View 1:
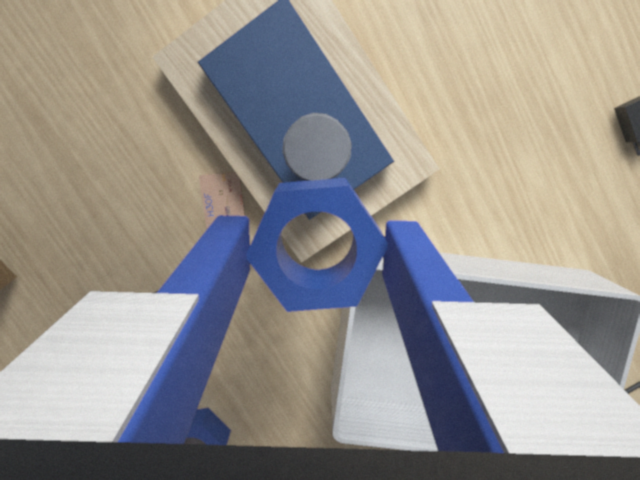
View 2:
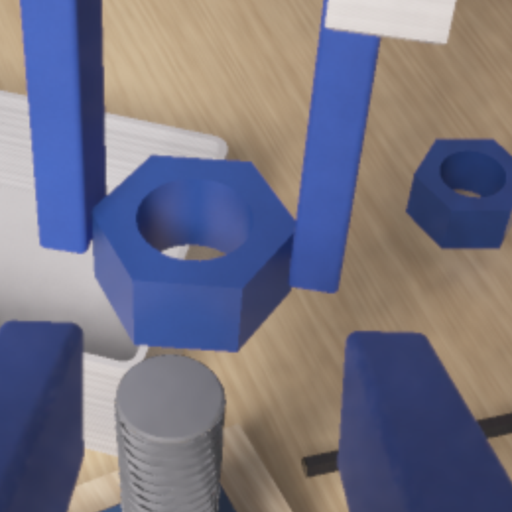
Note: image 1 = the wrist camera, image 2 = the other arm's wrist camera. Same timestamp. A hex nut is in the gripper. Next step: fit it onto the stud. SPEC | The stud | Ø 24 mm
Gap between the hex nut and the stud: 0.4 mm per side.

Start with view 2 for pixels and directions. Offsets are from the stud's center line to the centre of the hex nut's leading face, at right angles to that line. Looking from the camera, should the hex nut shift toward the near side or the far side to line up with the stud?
Near side

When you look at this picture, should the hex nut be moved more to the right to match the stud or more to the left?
left

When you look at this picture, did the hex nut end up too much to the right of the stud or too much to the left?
right

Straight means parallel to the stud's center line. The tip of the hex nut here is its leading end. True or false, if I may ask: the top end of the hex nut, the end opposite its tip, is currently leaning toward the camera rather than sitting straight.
False

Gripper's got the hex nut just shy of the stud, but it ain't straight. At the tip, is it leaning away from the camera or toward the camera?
Toward

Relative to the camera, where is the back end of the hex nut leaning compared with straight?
Away from the camera
